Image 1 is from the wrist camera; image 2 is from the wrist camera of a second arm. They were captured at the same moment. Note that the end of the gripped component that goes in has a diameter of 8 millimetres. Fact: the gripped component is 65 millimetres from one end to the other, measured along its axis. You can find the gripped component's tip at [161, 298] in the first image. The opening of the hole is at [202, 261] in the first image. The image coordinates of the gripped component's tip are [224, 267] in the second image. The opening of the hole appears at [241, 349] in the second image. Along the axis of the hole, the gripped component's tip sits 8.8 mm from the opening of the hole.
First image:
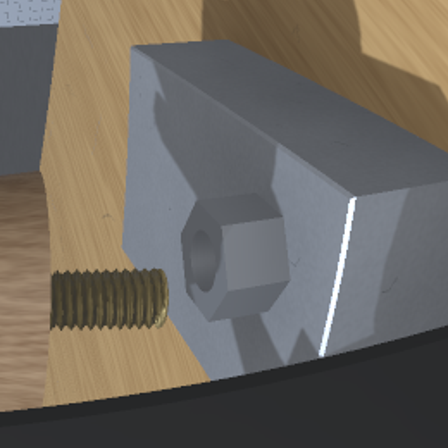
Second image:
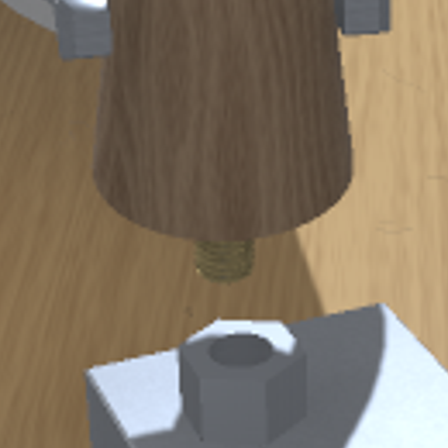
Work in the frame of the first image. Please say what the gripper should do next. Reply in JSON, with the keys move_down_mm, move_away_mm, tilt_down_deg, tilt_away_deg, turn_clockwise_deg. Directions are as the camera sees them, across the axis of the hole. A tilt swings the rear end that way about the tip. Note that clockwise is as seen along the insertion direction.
{"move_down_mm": -4.1, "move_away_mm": 5.5, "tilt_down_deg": 6, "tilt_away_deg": -6, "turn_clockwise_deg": 0}
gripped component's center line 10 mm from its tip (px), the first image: [86, 299]
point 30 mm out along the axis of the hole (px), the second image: [233, 142]
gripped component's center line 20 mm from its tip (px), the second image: [222, 140]
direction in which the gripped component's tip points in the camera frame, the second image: [0.02, 0.80, 0.60]
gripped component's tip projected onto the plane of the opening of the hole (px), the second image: [227, 324]
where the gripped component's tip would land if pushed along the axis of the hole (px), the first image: [222, 288]
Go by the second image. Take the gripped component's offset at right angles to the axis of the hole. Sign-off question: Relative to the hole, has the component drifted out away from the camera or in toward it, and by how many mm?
Out away from the camera, 7 mm
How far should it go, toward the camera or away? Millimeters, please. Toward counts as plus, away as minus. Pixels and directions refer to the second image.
+7 mm
